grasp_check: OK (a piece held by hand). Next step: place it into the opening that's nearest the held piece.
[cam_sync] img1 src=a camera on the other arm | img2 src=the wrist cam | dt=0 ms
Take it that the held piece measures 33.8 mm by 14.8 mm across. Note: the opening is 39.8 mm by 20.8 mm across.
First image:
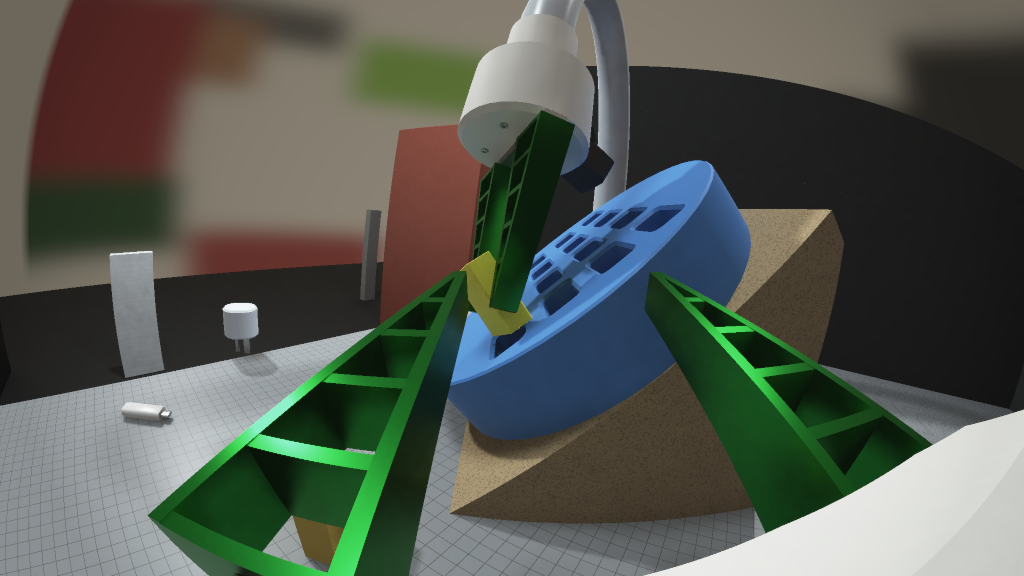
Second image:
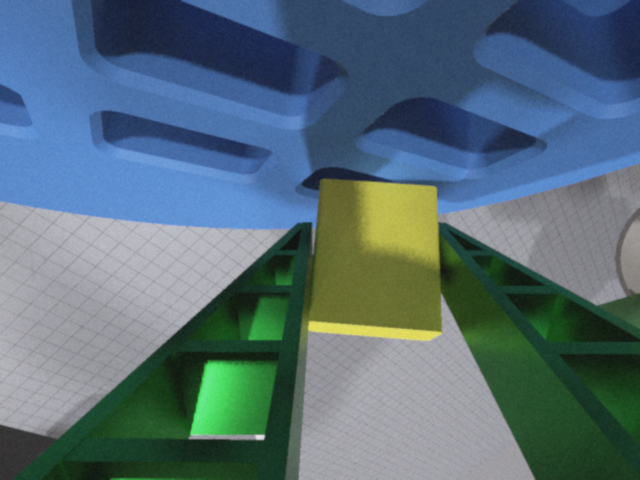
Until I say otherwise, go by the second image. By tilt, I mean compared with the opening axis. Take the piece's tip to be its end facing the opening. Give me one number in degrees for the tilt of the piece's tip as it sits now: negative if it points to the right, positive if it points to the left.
-2°
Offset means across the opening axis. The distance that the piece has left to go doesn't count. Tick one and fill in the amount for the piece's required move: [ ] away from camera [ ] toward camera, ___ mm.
Away from camera, 4.0 mm
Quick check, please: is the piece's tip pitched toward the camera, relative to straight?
No
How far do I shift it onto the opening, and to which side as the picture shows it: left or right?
2.5 mm to the left
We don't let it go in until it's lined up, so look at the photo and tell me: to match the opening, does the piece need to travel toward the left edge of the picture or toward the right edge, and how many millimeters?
Toward the left edge, 2.5 mm
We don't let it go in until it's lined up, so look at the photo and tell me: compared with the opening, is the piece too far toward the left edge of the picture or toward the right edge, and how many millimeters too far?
Toward the right edge, 2.5 mm
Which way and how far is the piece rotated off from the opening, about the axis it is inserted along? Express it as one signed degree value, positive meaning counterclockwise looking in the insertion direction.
+27°
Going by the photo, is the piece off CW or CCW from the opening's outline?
It's off 27° CCW.
